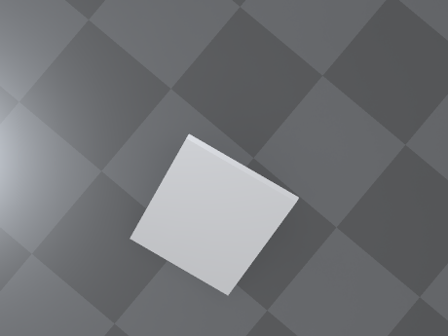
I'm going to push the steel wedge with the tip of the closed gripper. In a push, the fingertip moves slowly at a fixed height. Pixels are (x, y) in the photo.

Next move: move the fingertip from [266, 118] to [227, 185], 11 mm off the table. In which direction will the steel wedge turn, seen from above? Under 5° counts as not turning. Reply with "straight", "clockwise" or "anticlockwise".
straight
